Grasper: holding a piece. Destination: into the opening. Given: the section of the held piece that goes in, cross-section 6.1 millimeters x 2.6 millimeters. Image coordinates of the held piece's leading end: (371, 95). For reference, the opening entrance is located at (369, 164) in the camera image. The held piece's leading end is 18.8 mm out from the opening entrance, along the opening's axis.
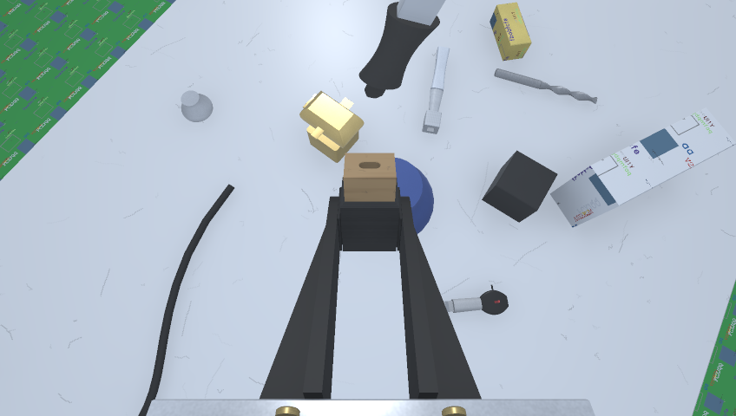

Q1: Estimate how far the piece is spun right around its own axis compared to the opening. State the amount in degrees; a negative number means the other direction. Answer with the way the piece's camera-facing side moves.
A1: 2
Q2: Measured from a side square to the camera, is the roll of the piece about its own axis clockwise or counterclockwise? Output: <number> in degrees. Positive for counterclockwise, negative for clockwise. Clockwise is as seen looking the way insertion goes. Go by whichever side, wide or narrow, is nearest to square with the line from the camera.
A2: 22
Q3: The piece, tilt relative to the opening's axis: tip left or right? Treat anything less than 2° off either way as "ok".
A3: left
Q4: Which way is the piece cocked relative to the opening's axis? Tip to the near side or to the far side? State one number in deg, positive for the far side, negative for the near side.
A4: 30
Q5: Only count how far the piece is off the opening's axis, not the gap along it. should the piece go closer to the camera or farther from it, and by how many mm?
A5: closer to the camera, 11.0 mm
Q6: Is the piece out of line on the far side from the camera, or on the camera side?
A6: On the far side from the camera, 11.0 mm.
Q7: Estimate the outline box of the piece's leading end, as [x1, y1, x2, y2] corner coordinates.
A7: [366, 92, 377, 98]
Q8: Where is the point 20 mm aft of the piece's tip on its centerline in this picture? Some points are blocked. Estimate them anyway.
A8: (393, 55)
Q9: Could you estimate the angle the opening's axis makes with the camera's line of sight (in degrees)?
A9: 53
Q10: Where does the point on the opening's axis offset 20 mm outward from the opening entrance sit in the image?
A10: (370, 109)
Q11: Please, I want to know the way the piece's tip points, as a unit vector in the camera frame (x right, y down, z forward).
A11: [-0.27, 0.27, 0.92]
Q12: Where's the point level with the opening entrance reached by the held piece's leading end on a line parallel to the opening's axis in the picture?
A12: (371, 145)
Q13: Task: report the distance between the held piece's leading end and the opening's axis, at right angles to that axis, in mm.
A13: 11.0
